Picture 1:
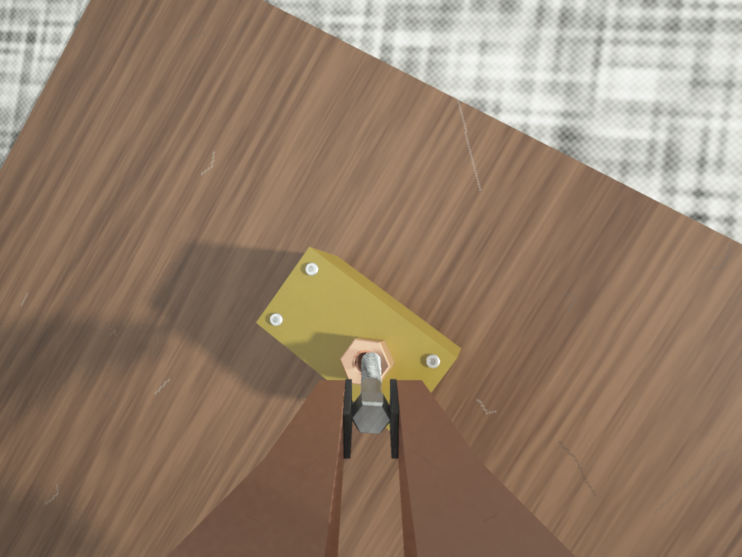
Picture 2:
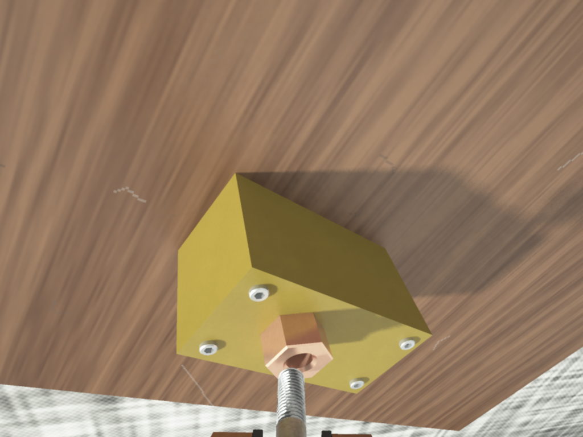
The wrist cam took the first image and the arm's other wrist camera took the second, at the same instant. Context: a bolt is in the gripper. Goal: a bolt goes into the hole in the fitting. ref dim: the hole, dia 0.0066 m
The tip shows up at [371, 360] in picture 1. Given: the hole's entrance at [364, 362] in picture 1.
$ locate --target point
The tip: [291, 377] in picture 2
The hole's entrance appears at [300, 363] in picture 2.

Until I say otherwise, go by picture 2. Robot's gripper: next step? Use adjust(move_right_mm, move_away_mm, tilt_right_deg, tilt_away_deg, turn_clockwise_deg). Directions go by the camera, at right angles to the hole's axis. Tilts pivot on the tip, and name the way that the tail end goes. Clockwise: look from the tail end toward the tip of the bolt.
adjust(2.7, -0.7, 8, 24, 0)
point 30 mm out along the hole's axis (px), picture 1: [339, 375]
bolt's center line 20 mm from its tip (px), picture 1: [371, 396]
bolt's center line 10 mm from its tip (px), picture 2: [291, 410]
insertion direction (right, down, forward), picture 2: [-0.20, -0.62, 0.76]
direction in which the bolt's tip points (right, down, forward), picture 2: [0.00, -0.29, 0.96]
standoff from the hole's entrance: 2.5 mm
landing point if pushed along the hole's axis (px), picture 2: [289, 368]
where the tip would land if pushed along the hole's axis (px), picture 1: [372, 359]

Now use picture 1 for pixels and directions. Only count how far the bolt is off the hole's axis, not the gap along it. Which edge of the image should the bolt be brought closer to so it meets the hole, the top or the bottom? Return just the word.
bottom

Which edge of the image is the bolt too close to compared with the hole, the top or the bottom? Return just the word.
top
